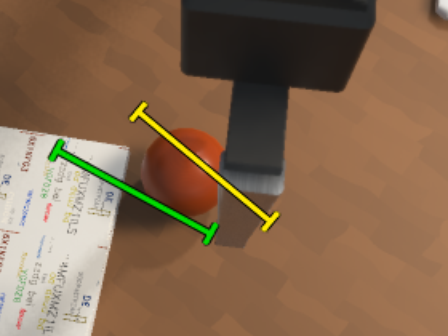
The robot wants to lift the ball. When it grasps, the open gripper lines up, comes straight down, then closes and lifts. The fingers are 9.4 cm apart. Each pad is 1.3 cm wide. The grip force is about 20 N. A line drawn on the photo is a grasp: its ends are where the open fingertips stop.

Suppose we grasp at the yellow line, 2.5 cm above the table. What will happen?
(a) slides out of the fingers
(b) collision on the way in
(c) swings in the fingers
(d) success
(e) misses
d
